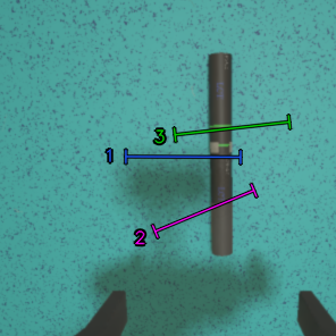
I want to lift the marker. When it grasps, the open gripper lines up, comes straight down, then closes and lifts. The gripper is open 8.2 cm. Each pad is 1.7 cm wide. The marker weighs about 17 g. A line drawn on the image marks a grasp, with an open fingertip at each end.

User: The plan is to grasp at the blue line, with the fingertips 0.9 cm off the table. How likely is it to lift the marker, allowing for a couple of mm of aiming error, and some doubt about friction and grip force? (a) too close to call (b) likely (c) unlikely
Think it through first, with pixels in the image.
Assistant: Open fingertips: (125, 156) and (240, 157)
Way in: clear.
The fingers overlap it by 0.7 cm from their tips.
Width at the pads: 1.5 cm
Once gripped, the pads press on it about 5° from head-on.
Weight: about 17 g
Center of mass: (221, 161), 0.3 cm horizontally from the middle of where it's gripped
The pads can hold that.
Answer: b
